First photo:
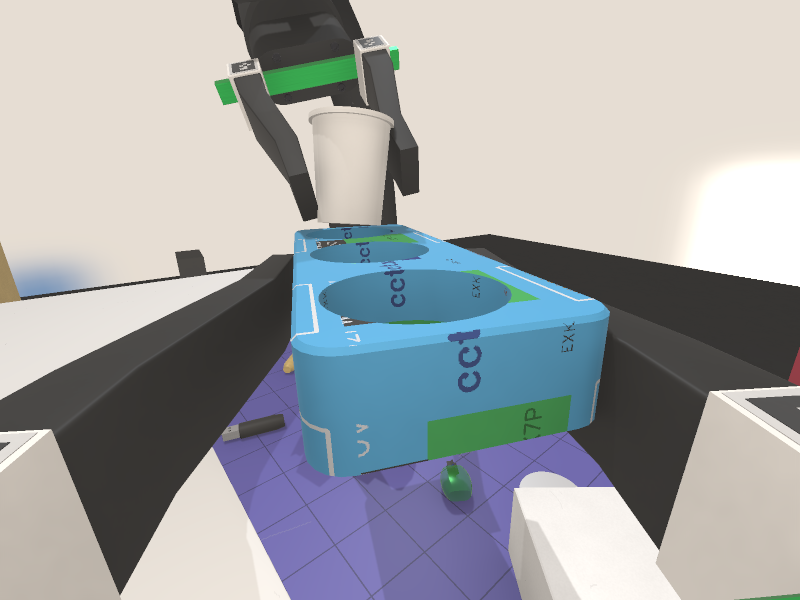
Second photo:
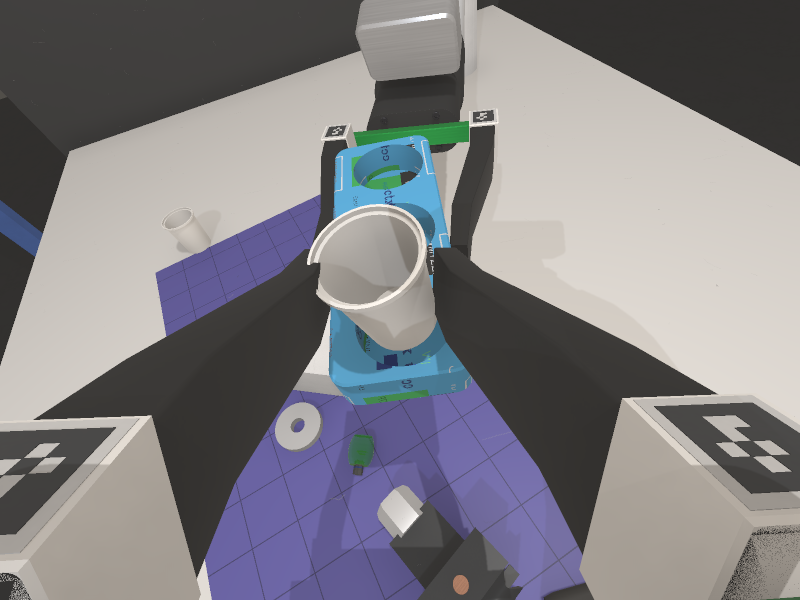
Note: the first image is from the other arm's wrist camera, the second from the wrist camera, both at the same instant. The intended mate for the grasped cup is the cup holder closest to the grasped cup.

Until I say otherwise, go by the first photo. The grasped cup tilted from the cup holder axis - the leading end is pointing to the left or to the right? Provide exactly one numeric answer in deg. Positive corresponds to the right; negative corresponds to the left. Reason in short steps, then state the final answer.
Leading end at [349, 223]
30 mm back along its center line: [351, 153]
If it were straight, that would be at [344, 152]
The difference has a component of 6.5 px to the right
At about 2.35 px/mm, that's 6.5 / 2.35 = 2.8 mm
Its tail end leans asin(2.8 / 30) = 5° that way, so its leading end points to the left
Answer: -5
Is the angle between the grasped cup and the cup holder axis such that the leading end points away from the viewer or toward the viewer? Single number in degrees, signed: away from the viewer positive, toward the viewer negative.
-6
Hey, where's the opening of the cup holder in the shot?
[350, 232]
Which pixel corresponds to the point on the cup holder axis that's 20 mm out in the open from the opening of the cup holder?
[346, 186]
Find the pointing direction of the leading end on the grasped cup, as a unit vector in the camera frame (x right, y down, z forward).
[-0.05, 0.98, 0.18]
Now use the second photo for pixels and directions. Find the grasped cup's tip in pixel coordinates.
[401, 316]
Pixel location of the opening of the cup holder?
[403, 321]
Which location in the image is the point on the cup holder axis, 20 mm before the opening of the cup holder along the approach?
[394, 292]
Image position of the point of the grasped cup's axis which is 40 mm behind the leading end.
[368, 259]
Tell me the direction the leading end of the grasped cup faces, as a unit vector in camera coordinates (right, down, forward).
[0.25, 0.46, 0.85]
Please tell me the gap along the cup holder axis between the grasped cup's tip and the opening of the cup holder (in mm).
3.8 mm
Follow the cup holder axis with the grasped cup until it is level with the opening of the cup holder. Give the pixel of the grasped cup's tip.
[403, 321]
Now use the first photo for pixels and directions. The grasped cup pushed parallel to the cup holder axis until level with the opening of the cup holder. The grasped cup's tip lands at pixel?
[350, 232]
